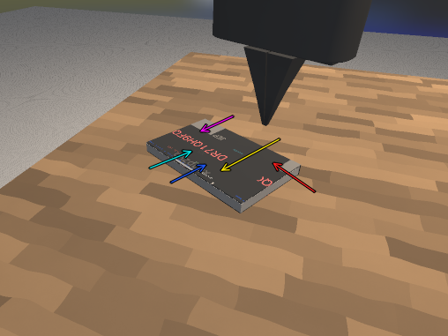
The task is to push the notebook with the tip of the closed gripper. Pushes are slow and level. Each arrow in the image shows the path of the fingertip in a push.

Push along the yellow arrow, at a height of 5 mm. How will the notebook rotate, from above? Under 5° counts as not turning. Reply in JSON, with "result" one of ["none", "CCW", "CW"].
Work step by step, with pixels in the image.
The push goes from (279, 139) to (221, 170).
In the image, it goes mostly left.
The center of mass is at (219, 157).
The push's line passes below the center of mass.
Pushing left, below the center of mass, turns it clockwise.
Answer: {"result": "CW"}
